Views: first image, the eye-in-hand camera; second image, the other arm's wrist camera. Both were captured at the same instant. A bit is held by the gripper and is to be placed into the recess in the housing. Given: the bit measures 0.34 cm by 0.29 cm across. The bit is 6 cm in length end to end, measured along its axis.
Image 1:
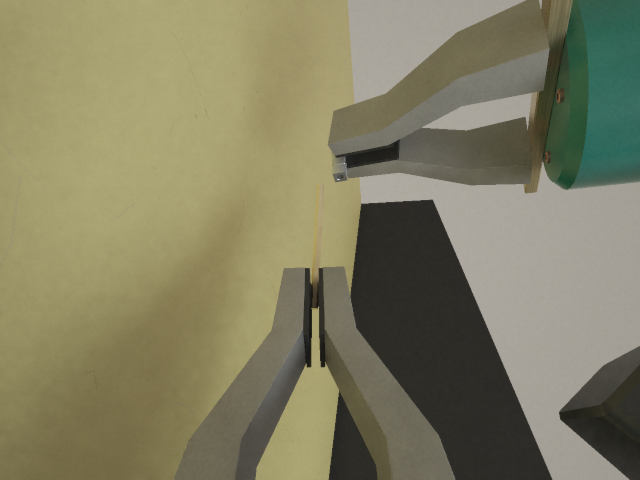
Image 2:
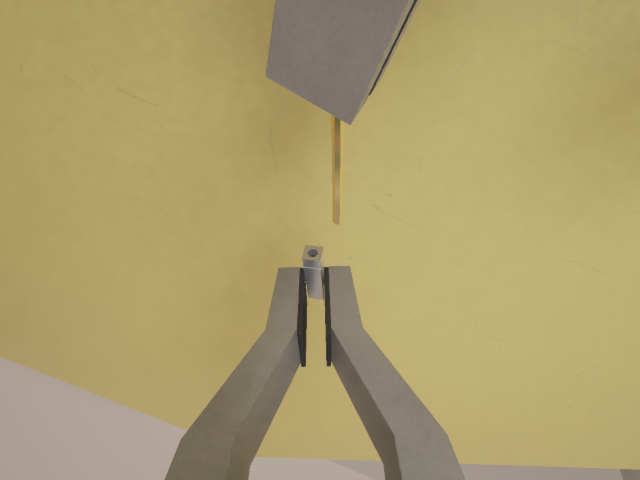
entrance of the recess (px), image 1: [340, 177]
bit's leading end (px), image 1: [320, 185]
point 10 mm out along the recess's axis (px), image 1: [341, 193]
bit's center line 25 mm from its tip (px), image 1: [318, 230]
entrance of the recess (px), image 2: [312, 252]
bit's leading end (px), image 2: [337, 222]
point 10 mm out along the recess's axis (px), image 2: [310, 235]
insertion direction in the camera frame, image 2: [0.06, 0.63, 0.78]
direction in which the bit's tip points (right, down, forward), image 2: [0.04, 0.68, 0.74]
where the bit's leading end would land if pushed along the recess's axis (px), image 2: [337, 238]
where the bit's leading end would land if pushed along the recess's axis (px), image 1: [320, 170]

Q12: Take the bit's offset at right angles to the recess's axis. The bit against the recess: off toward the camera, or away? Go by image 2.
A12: away

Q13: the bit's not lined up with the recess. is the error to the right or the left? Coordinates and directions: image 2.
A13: to the right

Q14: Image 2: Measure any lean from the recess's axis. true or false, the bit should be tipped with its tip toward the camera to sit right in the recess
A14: false

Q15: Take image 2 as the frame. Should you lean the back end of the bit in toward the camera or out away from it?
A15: toward

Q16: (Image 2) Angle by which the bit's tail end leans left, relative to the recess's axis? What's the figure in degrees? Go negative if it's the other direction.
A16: -1

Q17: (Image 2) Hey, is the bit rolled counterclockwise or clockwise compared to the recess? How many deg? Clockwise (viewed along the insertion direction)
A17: Can't tell exactly from this view: somewhere between 1° counterclockwise and 33° counterclockwise. A closer look or another angle would help.
